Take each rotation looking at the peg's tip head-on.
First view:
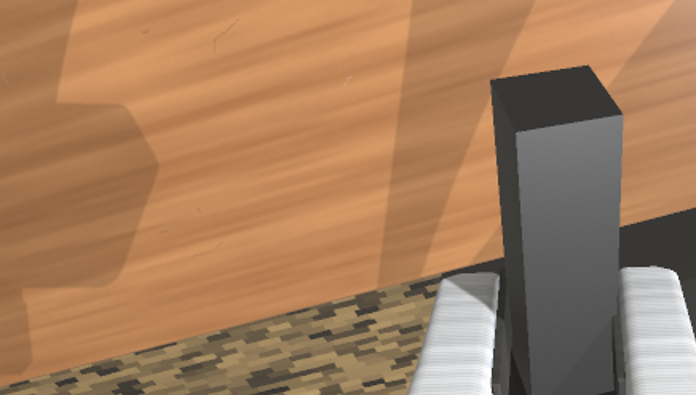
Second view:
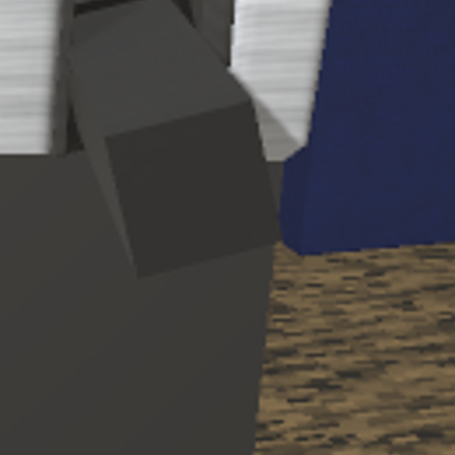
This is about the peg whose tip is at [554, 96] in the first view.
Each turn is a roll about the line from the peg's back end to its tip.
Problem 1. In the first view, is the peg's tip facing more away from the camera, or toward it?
Toward

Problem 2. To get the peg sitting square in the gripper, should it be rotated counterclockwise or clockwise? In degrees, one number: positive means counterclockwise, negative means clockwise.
-16.7

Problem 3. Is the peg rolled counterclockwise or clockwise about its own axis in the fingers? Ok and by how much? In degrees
Counterclockwise, 16.7 degrees
